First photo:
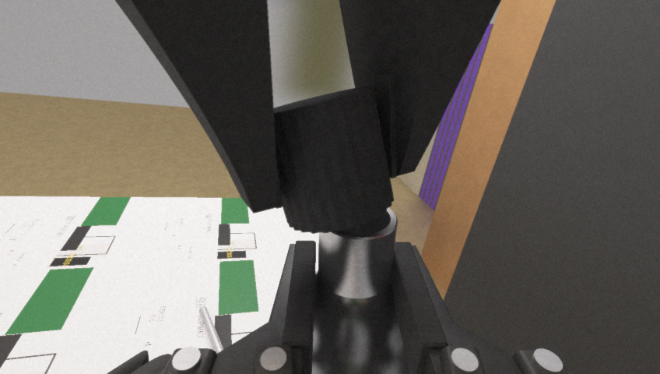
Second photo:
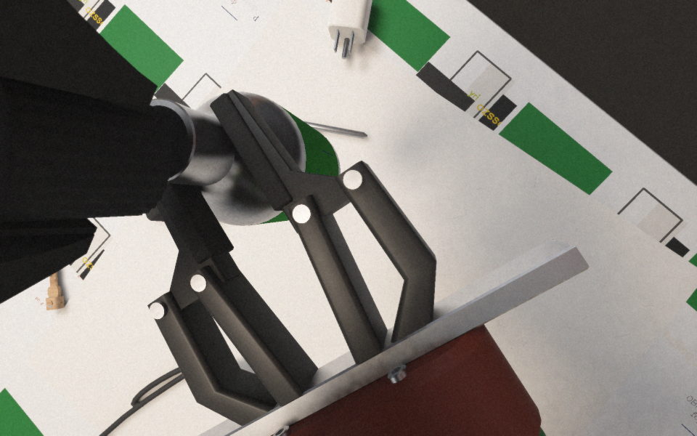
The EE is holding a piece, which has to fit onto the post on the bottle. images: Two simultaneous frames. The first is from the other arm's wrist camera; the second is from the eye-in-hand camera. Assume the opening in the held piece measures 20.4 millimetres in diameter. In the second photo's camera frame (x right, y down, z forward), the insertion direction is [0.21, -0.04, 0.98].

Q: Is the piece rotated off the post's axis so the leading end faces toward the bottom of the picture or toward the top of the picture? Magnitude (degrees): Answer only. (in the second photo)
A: 4 degrees up

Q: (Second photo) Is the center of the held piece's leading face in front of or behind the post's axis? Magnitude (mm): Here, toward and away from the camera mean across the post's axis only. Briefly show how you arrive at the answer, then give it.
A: The second photo: leading end at (135, 158), post at (157, 140)
The first photo: leading end at (339, 206), post at (358, 215)
Let g be the gap along the axis, d the offset away from the second photo's camera, and s the offset downward in the second photo
s ≈ 5.1 mm
In the second photo it looks 3.6 mm out along the axis: 0.65 g + 0.76 d - 0.03 s = 3.6
In the first photo it looks -4.4 mm across the axis (right is positive): -0.8 d - 0.6 s = -4.4
Solving: g = 3.8 mm, d = 1.7 mm
Answer: 1.7 mm behind

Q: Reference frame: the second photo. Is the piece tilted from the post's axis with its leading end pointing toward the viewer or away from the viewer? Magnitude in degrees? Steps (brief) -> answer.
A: If it were straight, the piece would be seen about 43° from end-on
It's seen about 59° from end-on
Its rear end leans 59 - 43 = 16° away from the viewer, so its leading end points toward the viewer
Answer: 16 degrees toward
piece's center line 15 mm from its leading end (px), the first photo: (324, 144)
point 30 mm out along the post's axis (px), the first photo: (367, 90)
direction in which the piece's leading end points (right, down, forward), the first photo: [0.23, 0.92, 0.31]
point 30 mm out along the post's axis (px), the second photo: (10, 105)
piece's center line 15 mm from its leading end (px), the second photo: (53, 151)
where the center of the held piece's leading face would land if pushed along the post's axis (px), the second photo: (147, 160)
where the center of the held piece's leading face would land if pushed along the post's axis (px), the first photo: (339, 220)
